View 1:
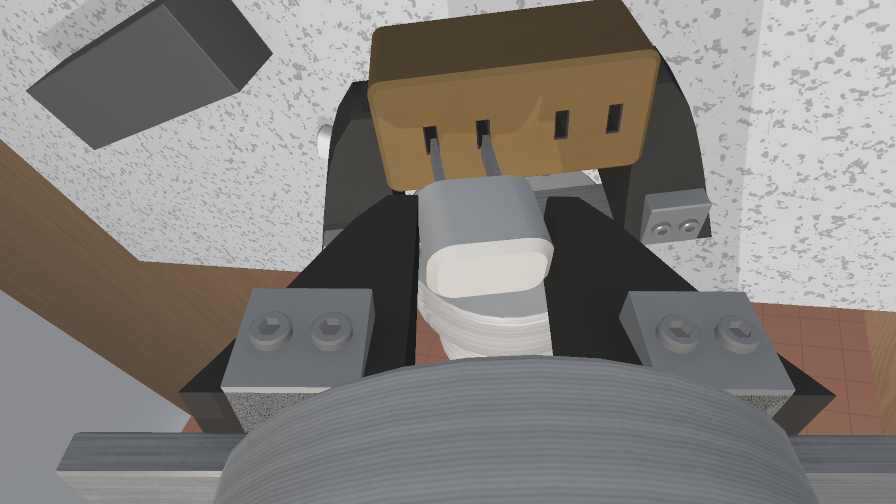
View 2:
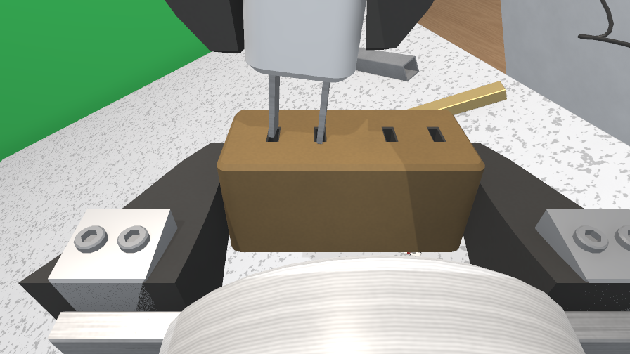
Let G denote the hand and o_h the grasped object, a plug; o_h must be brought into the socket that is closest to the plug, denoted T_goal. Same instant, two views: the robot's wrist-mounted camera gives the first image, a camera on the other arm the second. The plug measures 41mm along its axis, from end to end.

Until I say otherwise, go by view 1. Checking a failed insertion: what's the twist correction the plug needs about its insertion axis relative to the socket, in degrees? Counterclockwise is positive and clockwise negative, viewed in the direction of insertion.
7°

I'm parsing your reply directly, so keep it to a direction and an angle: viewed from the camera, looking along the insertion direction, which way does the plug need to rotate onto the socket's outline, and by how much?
counterclockwise 7°

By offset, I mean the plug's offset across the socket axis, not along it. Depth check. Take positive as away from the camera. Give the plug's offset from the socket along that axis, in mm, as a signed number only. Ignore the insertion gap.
+2.0

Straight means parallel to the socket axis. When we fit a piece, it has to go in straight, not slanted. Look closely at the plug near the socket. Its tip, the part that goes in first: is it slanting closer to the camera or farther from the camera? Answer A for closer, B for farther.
A

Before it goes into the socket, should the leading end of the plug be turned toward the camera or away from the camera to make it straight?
away

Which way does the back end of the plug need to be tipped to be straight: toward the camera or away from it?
The back end needs to be tipped toward the camera.

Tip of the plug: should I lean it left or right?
Right.
